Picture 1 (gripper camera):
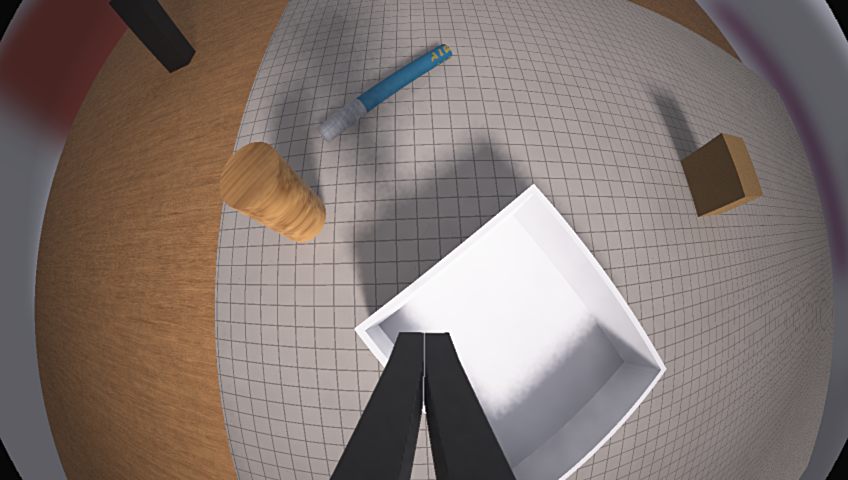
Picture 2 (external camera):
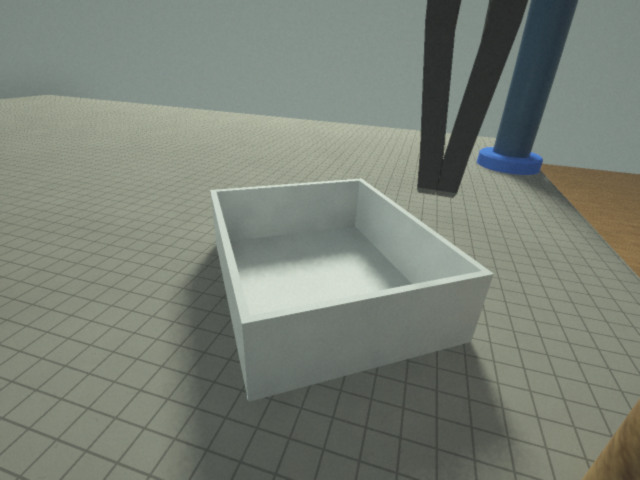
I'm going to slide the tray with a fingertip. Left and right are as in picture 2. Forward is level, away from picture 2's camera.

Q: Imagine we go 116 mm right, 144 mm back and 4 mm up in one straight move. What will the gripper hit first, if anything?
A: Nothing
